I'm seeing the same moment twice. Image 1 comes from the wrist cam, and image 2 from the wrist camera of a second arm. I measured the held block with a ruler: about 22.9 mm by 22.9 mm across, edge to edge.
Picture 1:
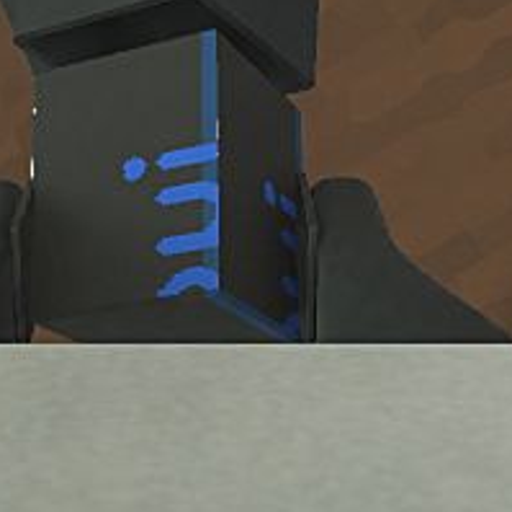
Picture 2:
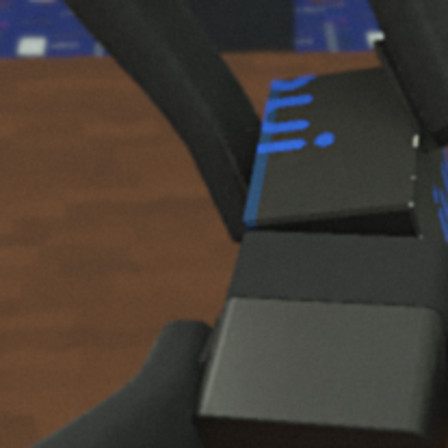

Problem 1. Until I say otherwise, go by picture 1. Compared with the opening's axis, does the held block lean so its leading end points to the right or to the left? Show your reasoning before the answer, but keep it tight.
Leading end at (171, 89)
20 mm back along its center line: (170, 252)
If it were straight, that would be at (156, 252)
The difference has a component of 14.7 px to the right
At about 8.98 px/mm, that's 14.7 / 8.98 = 1.6 mm
Its tail end leans asin(1.6 / 20) = 5° that way, so its leading end points to the left
Answer: left
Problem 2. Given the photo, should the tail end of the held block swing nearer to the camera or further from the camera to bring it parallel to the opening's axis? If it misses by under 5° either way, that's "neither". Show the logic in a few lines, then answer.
Leading end at (171, 89)
20 mm back along its center line: (170, 252)
If it were straight, that would be at (156, 252)
The difference has a component of 0.8 px nearer to the camera
At about 2.79 px/mm, that's 0.8 / 2.79 = 0.3 mm
Its tail end leans asin(0.3 / 20) = 1° that way, so its leading end points further from the camera
Answer: neither
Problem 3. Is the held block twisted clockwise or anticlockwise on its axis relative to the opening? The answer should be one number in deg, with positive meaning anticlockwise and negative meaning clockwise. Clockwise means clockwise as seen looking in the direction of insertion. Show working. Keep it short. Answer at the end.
Across its leading end, its midline runs from (92, 107) to (256, 69)
Matched to the opening, that would run from (98, 111) to (250, 65)
So it's rolled about 7° clockwise
Answer: -7
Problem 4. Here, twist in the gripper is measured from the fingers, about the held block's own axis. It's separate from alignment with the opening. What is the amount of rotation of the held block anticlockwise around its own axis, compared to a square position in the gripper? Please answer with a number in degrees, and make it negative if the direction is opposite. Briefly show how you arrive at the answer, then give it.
Across its leading end, its midline runs from (92, 107) to (256, 69)
Square in the fingers, that would run from (79, 90) to (264, 88)
So it's rolled about 26° anticlockwise
Answer: 26
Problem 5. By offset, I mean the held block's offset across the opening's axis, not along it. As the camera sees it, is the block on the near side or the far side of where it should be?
the near side
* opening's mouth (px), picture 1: (165, 63)
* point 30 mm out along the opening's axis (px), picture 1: (141, 307)
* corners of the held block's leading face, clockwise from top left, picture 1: (42, 71), (213, 28), (293, 106), (136, 139)
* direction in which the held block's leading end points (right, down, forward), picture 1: [0.01, -0.93, 0.37]
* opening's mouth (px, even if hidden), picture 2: (356, 298)
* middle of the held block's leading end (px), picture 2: (347, 271)
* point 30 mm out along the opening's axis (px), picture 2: (386, 139)
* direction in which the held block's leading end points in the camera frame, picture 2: [-0.09, 0.78, -0.62]
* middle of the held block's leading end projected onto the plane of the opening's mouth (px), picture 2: (342, 294)
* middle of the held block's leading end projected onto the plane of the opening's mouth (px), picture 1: (174, 58)
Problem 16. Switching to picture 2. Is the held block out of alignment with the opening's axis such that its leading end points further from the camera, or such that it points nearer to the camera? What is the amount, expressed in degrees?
nearer, 3°
